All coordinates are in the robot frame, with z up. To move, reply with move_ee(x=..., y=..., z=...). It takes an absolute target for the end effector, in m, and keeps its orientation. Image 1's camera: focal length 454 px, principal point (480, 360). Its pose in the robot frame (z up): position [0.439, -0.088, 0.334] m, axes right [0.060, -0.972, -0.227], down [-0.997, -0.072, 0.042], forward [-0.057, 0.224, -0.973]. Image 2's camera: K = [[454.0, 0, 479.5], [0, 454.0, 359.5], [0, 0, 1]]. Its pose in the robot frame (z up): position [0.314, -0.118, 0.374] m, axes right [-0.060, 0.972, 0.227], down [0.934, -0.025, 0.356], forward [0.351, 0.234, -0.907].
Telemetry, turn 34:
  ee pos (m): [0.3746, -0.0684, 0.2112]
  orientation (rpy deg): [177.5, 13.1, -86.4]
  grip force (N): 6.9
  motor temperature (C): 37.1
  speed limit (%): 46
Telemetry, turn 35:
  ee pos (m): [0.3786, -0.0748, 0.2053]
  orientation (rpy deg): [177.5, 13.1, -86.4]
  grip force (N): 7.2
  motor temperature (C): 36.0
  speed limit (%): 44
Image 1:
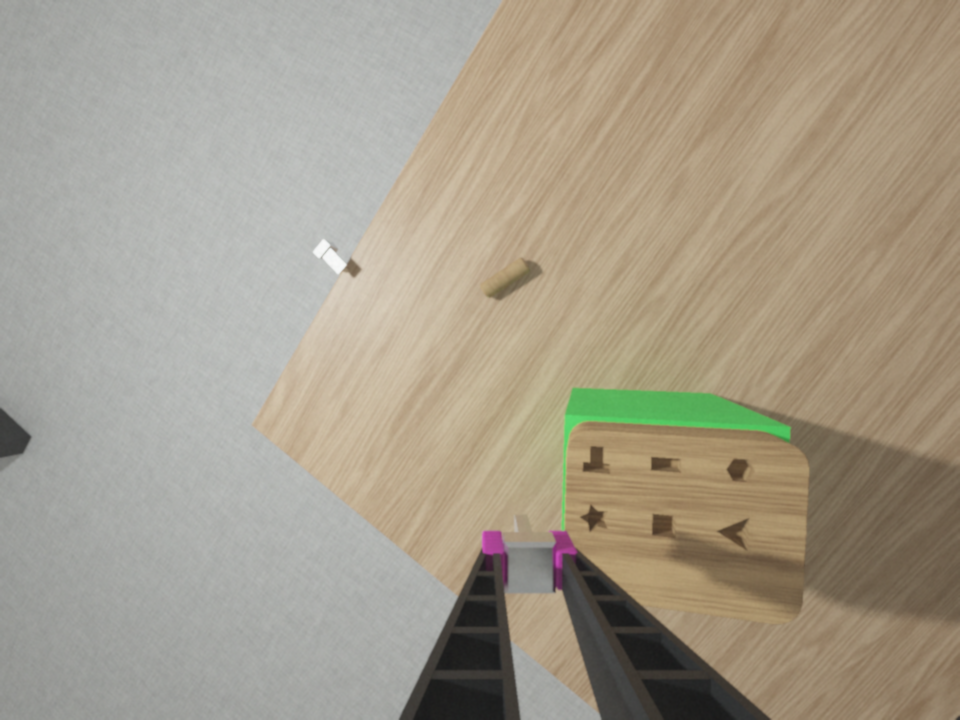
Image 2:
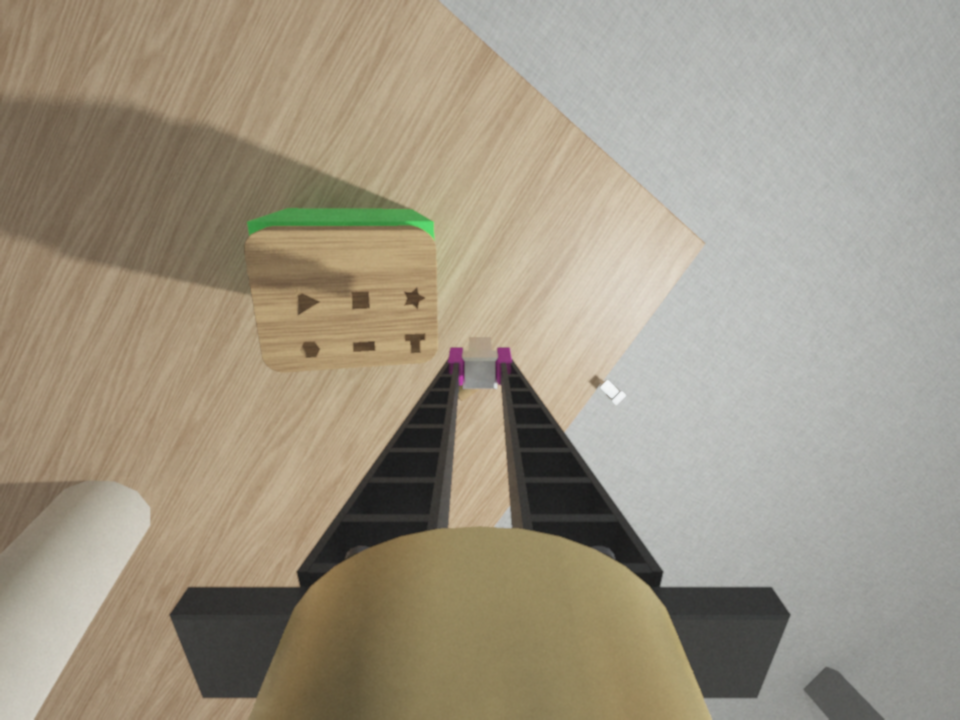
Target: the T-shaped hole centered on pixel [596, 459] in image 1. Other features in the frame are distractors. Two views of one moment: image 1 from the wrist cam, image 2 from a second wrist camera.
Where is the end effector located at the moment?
[0.3786, -0.0748, 0.2053]

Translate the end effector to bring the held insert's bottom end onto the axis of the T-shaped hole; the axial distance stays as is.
move_ee(x=0.3921, y=-0.0982, z=0.2053)

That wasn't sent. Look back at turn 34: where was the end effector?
[0.3746, -0.0684, 0.2112]
